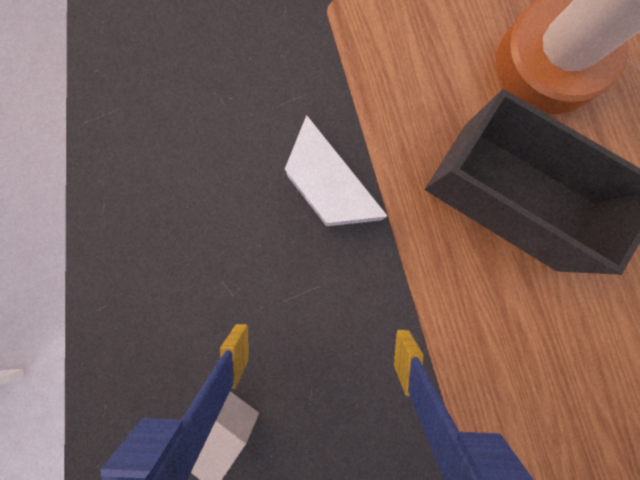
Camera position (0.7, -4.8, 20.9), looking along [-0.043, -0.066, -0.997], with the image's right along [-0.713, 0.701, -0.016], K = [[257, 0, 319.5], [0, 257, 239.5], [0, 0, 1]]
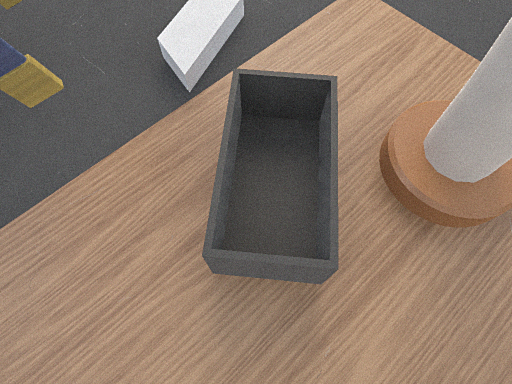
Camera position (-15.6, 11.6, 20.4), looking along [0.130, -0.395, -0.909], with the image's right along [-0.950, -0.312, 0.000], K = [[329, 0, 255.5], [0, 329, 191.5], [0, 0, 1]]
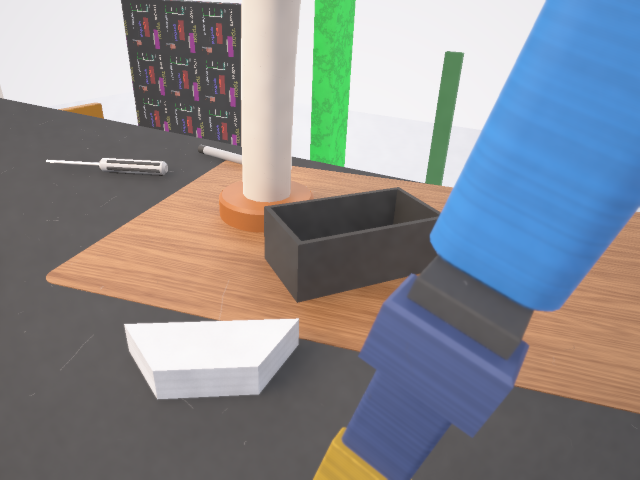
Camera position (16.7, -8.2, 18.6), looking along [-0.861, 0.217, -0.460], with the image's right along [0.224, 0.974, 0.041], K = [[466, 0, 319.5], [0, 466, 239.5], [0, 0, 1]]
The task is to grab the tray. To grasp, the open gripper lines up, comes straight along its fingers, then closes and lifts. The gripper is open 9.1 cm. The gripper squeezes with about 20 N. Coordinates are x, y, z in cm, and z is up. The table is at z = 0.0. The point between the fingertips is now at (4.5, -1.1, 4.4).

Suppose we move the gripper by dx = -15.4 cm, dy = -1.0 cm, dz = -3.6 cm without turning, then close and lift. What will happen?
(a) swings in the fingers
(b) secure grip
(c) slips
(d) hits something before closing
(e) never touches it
b
